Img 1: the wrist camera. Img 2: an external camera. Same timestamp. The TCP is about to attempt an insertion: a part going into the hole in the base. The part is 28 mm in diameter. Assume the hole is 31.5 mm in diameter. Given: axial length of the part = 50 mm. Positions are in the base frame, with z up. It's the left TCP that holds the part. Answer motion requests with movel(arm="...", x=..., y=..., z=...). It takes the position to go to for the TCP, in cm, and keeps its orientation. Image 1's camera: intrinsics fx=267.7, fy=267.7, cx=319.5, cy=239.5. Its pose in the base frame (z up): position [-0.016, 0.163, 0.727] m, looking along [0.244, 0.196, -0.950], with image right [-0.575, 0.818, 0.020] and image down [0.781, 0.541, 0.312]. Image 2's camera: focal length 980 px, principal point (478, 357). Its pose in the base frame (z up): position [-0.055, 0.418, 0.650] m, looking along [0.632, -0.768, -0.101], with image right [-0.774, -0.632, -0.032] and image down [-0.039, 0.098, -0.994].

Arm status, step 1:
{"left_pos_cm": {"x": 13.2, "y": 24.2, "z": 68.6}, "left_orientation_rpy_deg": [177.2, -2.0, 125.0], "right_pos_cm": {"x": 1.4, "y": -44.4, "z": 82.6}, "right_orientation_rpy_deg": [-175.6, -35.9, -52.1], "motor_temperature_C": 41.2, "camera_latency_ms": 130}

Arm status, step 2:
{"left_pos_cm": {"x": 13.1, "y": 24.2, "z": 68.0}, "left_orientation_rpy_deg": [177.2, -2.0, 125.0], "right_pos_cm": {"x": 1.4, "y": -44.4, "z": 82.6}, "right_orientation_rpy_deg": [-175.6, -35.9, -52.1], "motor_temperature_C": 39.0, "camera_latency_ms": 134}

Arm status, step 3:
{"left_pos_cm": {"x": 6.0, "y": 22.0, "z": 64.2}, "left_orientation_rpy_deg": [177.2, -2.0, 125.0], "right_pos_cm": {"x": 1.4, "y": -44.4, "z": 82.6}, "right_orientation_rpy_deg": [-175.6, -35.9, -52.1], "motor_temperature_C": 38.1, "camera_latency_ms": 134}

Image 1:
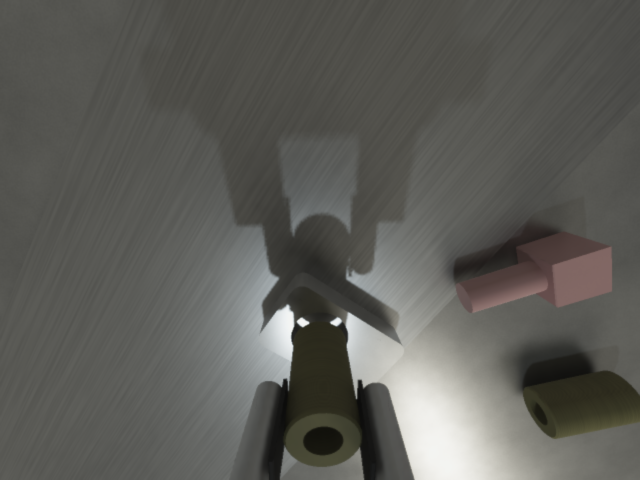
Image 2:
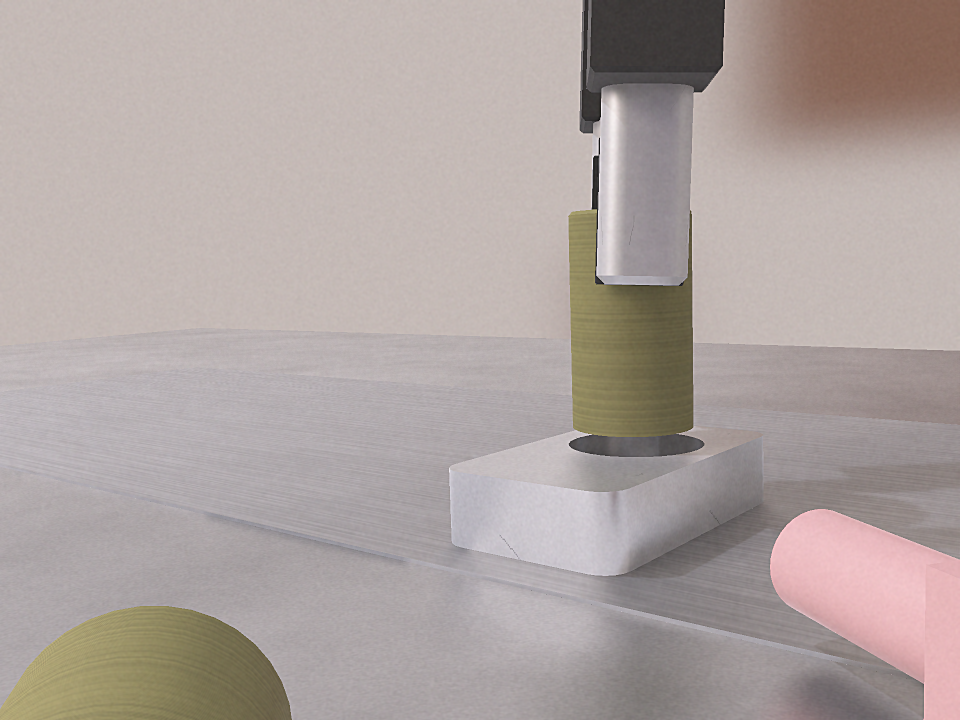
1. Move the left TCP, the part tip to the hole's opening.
movel(arm="left", x=5.9, y=22.0, z=63.8)
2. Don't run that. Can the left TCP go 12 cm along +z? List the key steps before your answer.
Now at {"x": 6.0, "y": 22.0, "z": 64.2}
Move by {"x": 0.0, "y": 0.0, "z": 12.0}
x: 6.0 + 0.0 = 6.0
y: 22.0 + 0.0 = 22.0
z: 64.2 + 12.0 = 76.2
So: movel(arm="left", x=6.0, y=22.0, z=76.2)
